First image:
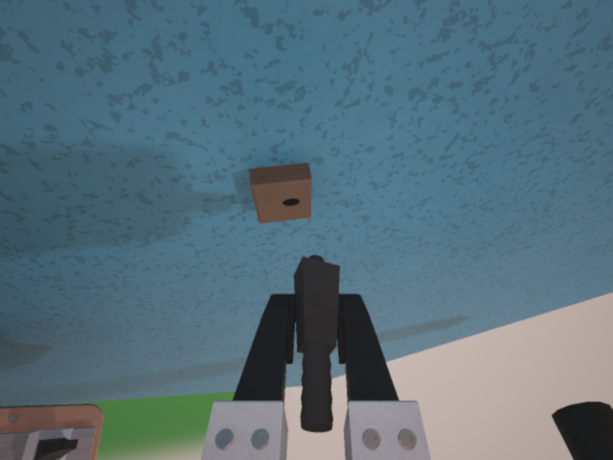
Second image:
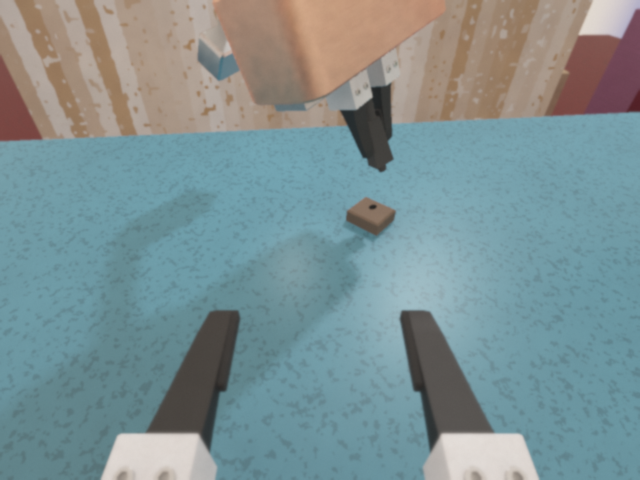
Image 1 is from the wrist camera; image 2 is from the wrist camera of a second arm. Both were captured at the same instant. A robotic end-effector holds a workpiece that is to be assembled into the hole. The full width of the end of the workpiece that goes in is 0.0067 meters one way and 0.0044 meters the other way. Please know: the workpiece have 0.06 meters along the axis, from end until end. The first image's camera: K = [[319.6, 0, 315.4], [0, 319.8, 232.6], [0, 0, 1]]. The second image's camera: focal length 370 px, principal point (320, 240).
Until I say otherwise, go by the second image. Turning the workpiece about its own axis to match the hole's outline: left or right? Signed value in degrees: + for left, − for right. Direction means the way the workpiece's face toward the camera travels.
-20
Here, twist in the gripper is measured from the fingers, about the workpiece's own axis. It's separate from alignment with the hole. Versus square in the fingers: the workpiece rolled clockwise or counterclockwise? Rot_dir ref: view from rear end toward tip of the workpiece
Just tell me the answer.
clockwise
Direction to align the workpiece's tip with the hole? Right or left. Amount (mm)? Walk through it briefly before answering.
Tip at (382, 170), hole at (372, 206)
Gap along the axis ≈ 28.4 mm
Pushed straight in, it lands at (377, 203)
Its miss has a component of 4.5 px right
Scale that way ≈ 1.34 px/mm
Offset = 4.5 / 1.34 = 3.4 mm
Answer: left, 3.4 mm
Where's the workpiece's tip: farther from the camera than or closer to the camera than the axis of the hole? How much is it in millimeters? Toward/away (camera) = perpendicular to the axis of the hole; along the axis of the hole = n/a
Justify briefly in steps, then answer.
The second image: tip at (382, 170), hole at (372, 206)
The first image: tip at (316, 258), hole at (291, 202)
Let g be the gap along the axis, d the offset away from the second image's camera, and s the offset to the right in the second image
s ≈ 3.4 mm
In the second image it looks 26.4 mm out along the axis: 0.82 g + 0.57 d = 26.4
In the first image it looks 6.5 mm across the axis (right is positive): 0.91 d + 0.43 s = 6.5
Solving: g = 28.3 mm, d = 5.5 mm
Answer: farther, 5.5 mm
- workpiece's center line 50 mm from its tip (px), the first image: (316, 388)
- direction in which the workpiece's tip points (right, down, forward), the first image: [0.00, -0.66, 0.75]
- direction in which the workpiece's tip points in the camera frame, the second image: [0.31, 0.76, 0.57]
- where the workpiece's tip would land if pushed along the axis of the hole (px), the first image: (305, 201)
